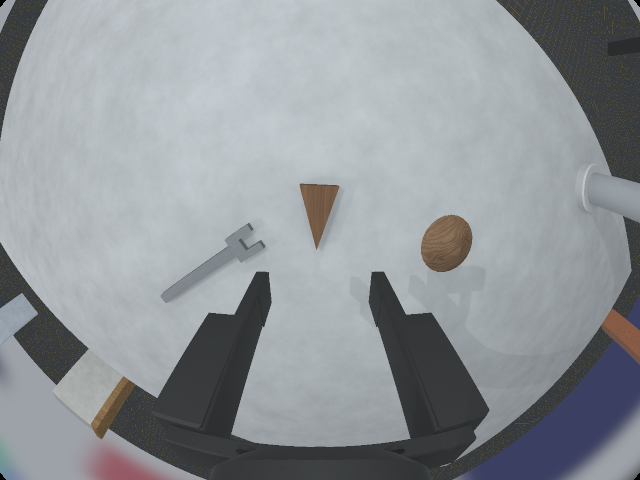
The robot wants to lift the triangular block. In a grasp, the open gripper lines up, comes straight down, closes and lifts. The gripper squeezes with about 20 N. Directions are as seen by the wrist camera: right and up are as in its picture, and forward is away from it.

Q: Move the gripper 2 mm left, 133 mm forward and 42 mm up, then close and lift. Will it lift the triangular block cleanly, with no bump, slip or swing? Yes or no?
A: Yes

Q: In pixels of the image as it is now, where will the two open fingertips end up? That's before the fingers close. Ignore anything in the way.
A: (291, 228) and (345, 228)

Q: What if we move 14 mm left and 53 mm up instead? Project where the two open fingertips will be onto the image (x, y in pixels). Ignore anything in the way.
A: (248, 200) and (347, 199)

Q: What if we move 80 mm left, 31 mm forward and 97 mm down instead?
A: (196, 380) and (260, 390)
